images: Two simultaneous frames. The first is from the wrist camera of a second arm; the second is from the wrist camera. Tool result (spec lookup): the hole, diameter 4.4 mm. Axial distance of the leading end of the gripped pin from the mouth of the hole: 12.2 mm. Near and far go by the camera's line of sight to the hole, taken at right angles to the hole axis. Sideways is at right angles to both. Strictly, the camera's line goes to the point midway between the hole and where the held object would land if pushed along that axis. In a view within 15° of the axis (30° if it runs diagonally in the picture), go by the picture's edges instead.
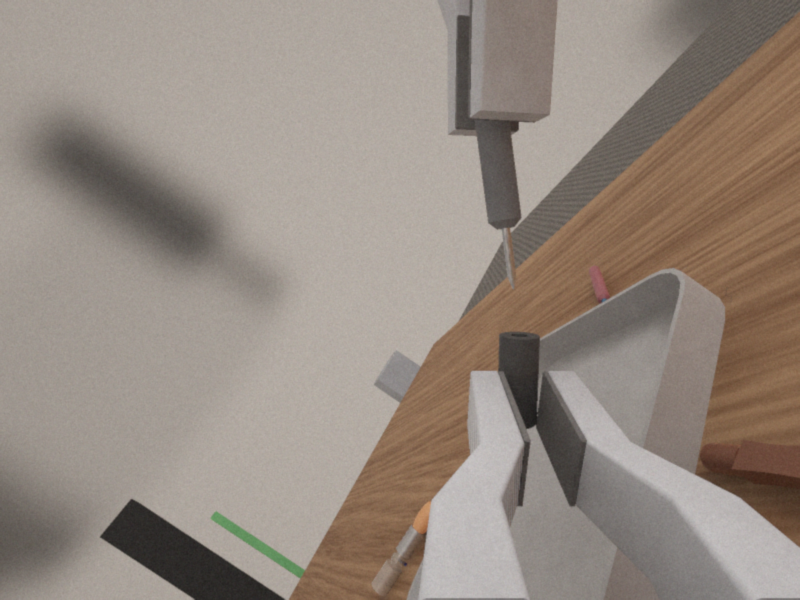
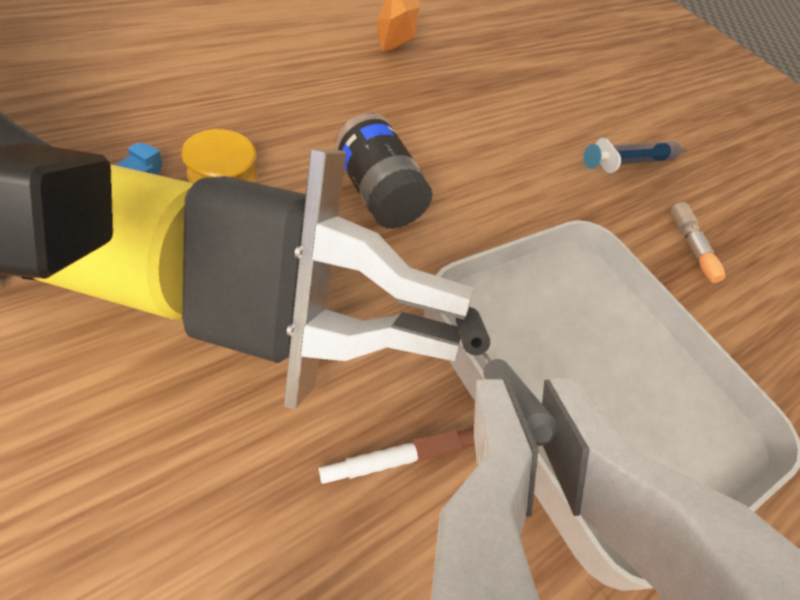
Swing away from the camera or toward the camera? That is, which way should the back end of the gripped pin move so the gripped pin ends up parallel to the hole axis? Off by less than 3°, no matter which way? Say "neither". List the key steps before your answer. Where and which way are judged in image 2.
Leading end at (482, 353)
50 mm back along its center line: (532, 419)
If it were straight, that would be at (515, 443)
The difference has a component of 16.5 px toward the camera
At about 3.36 px/mm, that's 16.5 / 3.36 = 4.9 mm
Its back end leans asin(4.9 / 50) = 6° that way, so its leading end points away from the camera
Final answer: Away

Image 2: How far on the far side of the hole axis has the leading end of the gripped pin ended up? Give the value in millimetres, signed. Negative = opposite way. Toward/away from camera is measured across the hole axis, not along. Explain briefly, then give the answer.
Image 2: leading end at (482, 353), hole at (476, 342)
Image 1: leading end at (513, 289), hole at (519, 335)
Let g be the gap along the axis, d the offset away from image 2's camera, and s the offset to the right in image 2
s ≈ 0.8 mm
In image 2 it looks 4.0 mm out along the axis: 0.45 g + 0.89 d = 4.0
In image 1 it looks 11.8 mm out along the axis: 0.98 g + 0.14 d + 0.13 s = 11.8
Solving: g = 12.2 mm, d = -1.7 mm
Final answer: -1.7

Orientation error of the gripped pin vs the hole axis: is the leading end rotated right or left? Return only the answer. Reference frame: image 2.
Left
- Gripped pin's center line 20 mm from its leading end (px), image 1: (503, 212)
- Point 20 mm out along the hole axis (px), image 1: (521, 259)
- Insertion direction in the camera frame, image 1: [0.00, 0.99, 0.12]
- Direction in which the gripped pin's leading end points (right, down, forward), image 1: [0.14, 0.99, 0.07]
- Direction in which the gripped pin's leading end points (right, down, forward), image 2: [-0.08, -0.22, 0.97]
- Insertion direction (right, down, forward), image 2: [0.00, -0.35, 0.94]
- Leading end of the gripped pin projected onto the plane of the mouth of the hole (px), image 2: (477, 338)
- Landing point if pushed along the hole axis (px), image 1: (512, 335)

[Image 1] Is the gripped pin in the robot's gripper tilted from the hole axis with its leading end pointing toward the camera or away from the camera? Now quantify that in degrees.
Toward, 1°
